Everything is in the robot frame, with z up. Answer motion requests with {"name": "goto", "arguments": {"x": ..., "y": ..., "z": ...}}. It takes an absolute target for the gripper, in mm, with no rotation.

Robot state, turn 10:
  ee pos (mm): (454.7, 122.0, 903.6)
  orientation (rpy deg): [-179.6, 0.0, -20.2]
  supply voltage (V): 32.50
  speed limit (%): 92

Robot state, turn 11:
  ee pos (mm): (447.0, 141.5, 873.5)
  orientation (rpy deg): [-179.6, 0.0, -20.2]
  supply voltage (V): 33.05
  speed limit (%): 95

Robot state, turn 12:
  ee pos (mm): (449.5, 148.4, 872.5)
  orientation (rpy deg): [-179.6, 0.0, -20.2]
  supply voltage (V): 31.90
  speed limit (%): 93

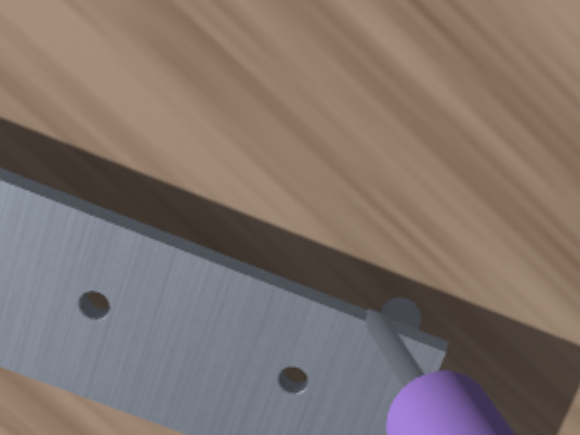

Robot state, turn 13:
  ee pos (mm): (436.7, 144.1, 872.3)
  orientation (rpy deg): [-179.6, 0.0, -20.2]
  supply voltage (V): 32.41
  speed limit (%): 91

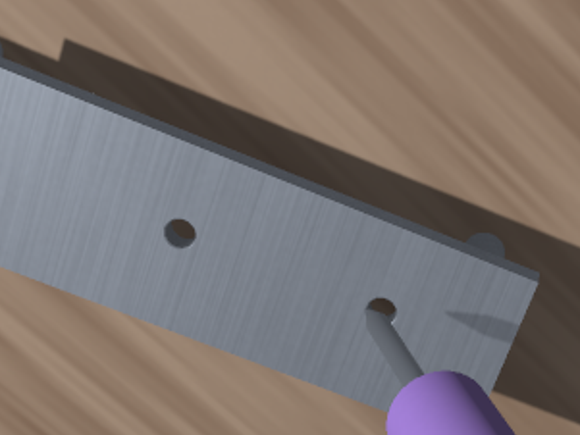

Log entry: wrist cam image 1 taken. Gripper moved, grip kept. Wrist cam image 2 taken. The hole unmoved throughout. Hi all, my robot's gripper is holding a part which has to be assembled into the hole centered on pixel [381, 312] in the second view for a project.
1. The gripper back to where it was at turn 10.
{"name": "goto", "arguments": {"x": 454.7, "y": 122.0, "z": 903.6}}
